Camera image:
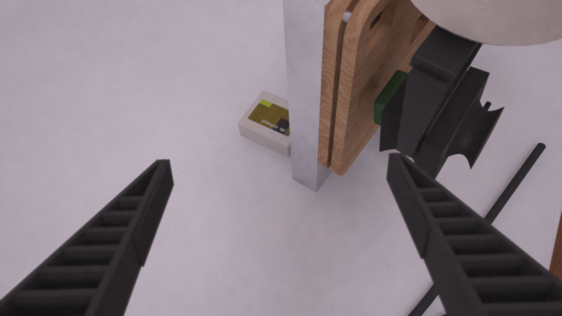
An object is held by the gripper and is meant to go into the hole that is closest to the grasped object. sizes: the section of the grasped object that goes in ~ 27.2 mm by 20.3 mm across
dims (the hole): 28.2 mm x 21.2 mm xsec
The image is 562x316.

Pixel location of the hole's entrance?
(369, 89)
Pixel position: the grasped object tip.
(384, 96)
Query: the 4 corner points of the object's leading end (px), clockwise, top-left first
(396, 70), (394, 91), (373, 121), (374, 101)
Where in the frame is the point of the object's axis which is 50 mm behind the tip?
(468, 129)
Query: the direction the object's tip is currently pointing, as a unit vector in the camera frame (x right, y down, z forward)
[-0.80, -0.42, 0.42]
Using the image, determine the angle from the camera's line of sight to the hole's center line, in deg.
76 deg
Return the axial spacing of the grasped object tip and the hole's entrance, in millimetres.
7.8 mm
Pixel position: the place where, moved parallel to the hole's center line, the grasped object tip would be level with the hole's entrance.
(373, 90)
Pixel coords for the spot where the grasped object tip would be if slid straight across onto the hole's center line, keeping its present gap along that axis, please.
(381, 94)
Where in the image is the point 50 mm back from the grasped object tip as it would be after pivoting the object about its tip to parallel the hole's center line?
(465, 135)
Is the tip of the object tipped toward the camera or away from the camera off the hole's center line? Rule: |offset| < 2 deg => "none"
Away
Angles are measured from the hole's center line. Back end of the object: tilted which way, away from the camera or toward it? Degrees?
Toward the camera, 4°
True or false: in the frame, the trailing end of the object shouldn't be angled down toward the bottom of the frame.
False
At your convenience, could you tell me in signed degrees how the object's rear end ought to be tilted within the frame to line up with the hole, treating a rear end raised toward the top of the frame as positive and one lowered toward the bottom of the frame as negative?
-4°
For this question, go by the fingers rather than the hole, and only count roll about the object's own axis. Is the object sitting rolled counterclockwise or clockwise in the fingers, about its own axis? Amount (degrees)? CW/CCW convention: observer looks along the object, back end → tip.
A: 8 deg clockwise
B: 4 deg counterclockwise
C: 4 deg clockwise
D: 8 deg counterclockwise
B
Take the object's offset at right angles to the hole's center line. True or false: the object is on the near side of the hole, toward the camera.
False
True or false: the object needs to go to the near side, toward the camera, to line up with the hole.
True
